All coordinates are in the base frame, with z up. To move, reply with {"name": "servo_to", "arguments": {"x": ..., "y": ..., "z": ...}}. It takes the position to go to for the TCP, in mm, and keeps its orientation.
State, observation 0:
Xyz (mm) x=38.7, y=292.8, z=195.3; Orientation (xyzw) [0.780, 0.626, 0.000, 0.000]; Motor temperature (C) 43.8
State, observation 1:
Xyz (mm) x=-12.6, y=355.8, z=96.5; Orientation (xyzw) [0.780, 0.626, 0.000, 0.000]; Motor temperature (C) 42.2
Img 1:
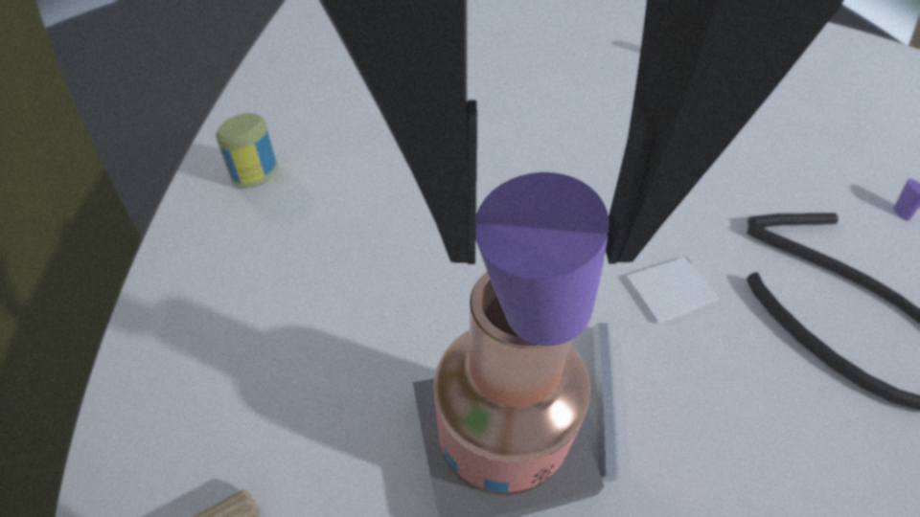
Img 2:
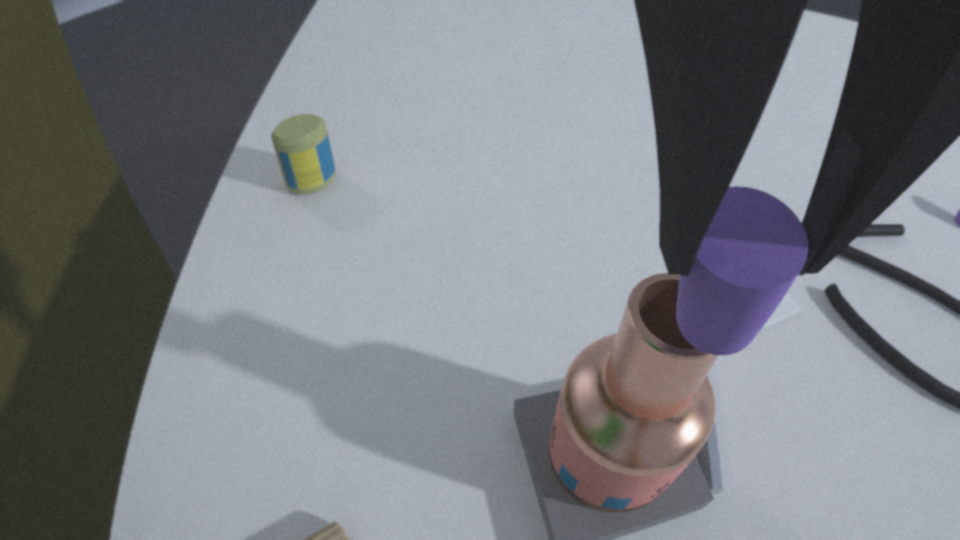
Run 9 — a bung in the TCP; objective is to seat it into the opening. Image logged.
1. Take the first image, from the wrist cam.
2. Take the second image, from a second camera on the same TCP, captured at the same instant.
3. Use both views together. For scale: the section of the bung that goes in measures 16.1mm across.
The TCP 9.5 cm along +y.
{"name": "servo_to", "arguments": {"x": -12.6, "y": 450.8, "z": 96.5}}
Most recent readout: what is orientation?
[0.780, 0.626, 0.000, 0.000]
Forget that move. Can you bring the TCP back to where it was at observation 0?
{"name": "servo_to", "arguments": {"x": 38.7, "y": 292.8, "z": 195.3}}
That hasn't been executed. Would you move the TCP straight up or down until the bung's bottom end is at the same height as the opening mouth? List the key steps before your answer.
Now at x=-12.6, y=355.8, z=96.5
Move by x=0.0, y=0.0, z=-7.8
x: -12.6 + 0.0 = -12.6
y: 355.8 + 0.0 = 355.8
z: 96.5 - 7.8 = 88.7
Answer: {"name": "servo_to", "arguments": {"x": -12.6, "y": 355.8, "z": 88.7}}
